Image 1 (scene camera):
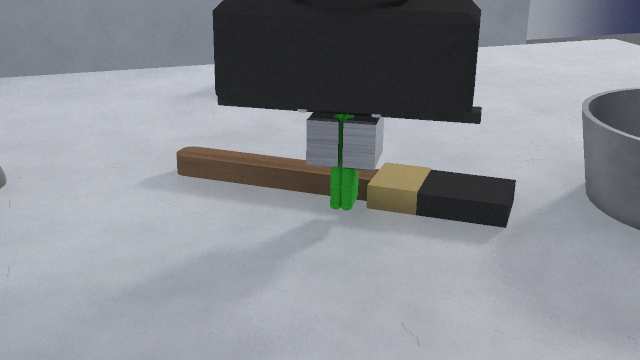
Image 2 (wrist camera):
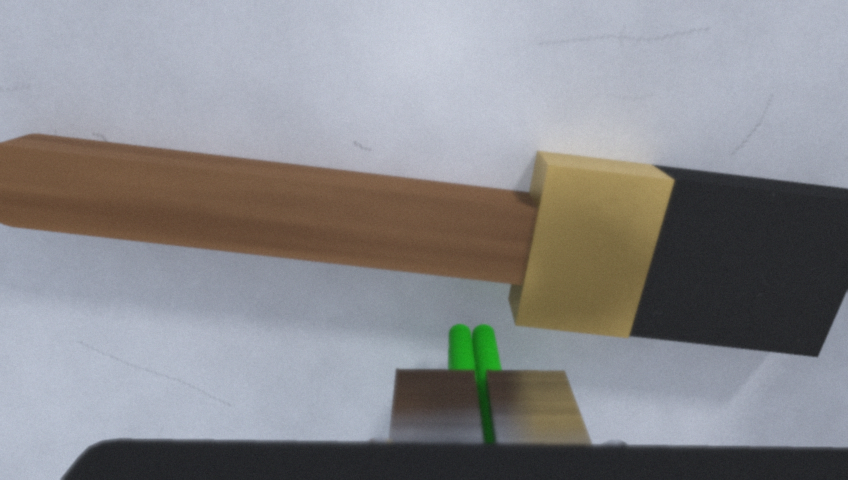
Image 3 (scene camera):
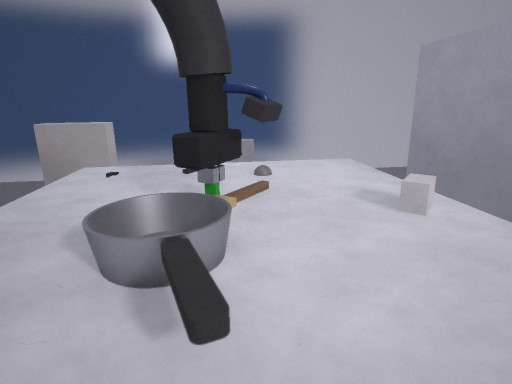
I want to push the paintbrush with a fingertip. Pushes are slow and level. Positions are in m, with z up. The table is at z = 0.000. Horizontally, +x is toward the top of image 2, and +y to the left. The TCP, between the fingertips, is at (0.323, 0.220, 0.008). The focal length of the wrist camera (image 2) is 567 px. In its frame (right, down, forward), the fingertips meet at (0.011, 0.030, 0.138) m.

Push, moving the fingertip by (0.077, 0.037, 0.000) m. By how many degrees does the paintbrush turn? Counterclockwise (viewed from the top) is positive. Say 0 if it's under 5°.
-31
